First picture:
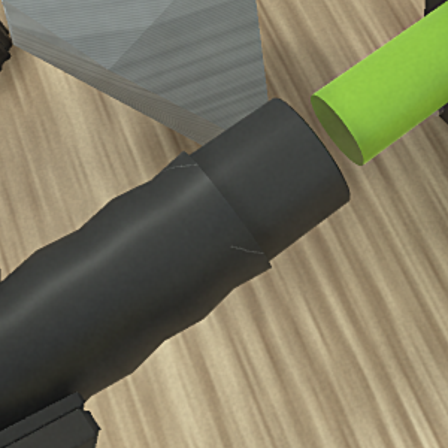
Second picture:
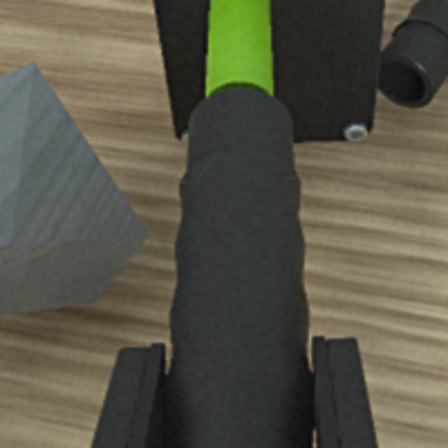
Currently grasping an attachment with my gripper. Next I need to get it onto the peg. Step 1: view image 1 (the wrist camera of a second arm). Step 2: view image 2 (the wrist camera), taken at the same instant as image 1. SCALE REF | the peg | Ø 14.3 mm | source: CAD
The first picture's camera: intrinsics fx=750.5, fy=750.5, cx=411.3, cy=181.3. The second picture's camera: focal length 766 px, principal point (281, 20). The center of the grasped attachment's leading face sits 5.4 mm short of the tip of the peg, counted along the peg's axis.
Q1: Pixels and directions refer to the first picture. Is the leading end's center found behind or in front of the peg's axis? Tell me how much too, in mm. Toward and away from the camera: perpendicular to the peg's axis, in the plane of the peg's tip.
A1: 0.5 mm in front
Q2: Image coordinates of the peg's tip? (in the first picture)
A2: (336, 130)
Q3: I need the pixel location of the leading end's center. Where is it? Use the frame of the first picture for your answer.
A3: (311, 149)
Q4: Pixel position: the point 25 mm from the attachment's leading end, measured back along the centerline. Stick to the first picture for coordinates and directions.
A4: (182, 242)
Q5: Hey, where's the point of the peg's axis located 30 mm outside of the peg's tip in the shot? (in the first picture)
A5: (183, 240)
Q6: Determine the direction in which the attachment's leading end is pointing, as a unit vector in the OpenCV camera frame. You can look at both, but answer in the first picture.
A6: [0.76, -0.59, 0.27]
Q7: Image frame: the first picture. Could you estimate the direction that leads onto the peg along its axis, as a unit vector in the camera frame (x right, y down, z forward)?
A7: [0.76, -0.59, 0.27]
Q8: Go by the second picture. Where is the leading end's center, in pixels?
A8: (240, 123)
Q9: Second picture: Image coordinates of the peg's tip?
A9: (239, 105)
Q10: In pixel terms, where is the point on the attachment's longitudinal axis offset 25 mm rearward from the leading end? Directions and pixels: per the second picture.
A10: (240, 229)
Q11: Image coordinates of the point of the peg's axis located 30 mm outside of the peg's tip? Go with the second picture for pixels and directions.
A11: (238, 228)
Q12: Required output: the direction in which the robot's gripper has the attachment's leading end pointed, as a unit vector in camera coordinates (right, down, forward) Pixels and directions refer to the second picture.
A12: [-0.04, -0.65, 0.76]
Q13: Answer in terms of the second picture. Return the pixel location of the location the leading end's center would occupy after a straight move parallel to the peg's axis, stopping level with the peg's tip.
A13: (241, 104)
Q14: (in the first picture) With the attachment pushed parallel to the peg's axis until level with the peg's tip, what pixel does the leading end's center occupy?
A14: (337, 131)
